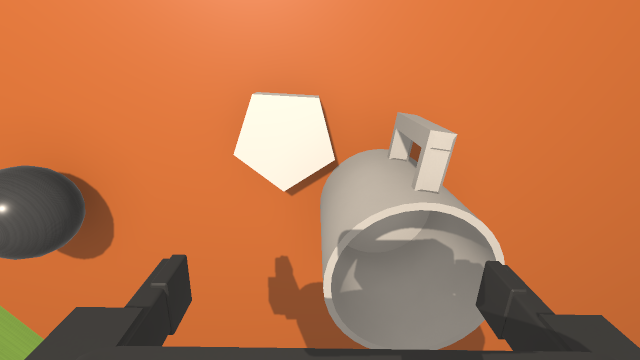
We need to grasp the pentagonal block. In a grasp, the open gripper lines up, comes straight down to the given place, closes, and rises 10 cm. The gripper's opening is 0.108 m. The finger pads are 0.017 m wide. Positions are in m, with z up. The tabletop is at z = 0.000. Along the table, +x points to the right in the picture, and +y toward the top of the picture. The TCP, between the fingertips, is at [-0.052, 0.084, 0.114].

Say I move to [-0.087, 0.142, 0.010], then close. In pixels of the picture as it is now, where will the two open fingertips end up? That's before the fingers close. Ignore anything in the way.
[181, 93] and [357, 98]

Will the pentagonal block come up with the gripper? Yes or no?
Yes

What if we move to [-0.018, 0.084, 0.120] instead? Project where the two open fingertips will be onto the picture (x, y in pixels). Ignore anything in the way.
[279, 287] and [579, 292]

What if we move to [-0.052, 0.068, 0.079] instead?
[221, 259] and [439, 264]

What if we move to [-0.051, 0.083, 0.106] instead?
[199, 267] and [470, 272]
